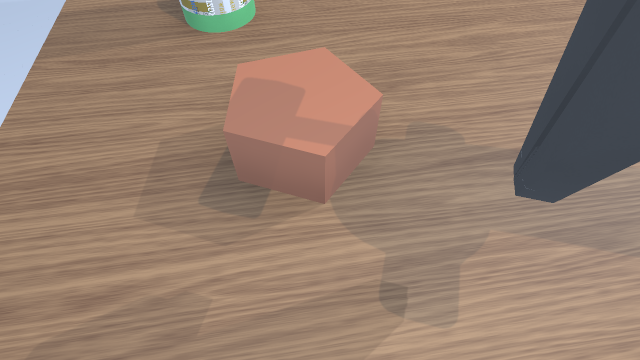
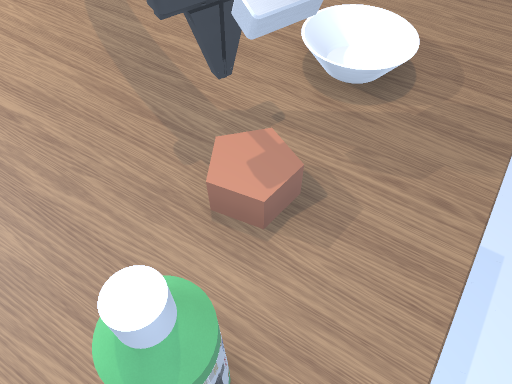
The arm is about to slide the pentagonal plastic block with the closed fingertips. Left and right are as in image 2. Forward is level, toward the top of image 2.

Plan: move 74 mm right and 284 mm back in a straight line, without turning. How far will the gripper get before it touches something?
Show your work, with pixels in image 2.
Path of the gripper's tip: (221, 74) to (321, 369)
Height above the table: 47 mm to 47 mm
Nothing is in the way.
Answer: All the way
